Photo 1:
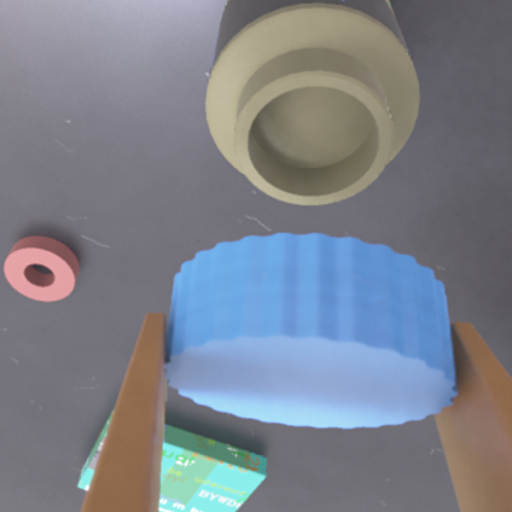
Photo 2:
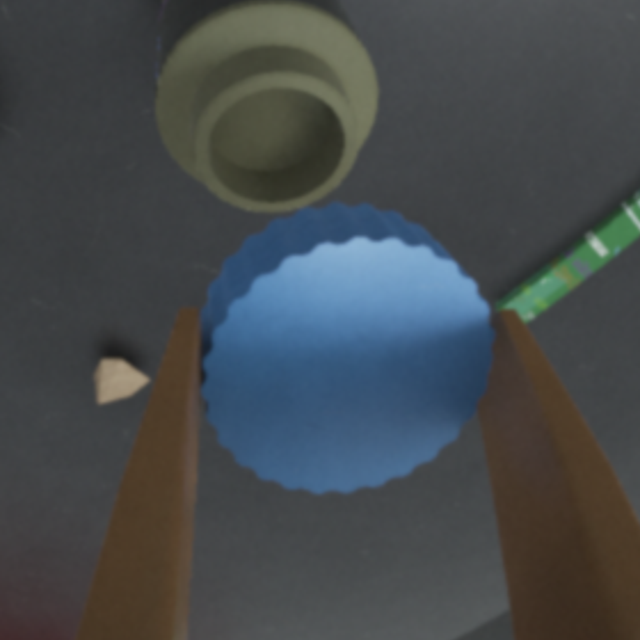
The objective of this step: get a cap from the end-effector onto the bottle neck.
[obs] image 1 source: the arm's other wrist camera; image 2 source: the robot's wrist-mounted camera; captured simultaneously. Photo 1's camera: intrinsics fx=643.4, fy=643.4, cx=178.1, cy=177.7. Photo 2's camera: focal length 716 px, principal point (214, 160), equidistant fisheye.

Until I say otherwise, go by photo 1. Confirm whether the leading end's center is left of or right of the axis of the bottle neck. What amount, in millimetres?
3.1 mm left

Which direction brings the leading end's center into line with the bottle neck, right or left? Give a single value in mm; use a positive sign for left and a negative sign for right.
-3.1

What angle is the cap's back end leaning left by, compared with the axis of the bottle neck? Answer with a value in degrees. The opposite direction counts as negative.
3

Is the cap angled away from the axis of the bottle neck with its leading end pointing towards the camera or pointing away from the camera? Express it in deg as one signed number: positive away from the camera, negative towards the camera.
-20

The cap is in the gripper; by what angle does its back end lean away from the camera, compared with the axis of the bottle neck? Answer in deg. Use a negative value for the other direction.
20

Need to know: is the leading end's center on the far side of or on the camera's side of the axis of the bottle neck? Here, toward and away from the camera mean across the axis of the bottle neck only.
Camera's side

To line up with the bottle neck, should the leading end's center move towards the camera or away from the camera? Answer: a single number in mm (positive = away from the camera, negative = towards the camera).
1.6
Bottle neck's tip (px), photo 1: (312, 144)
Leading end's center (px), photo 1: (304, 298)
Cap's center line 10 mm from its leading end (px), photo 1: (303, 359)
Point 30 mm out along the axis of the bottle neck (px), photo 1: (318, 230)
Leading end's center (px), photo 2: (334, 330)
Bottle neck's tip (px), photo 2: (277, 148)
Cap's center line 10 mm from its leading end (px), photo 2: (347, 362)
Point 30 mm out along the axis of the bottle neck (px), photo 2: (297, 245)
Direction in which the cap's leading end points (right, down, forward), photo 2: [-0.05, -0.25, 0.97]
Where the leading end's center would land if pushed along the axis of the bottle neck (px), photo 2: (292, 152)
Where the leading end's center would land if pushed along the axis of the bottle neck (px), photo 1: (297, 139)
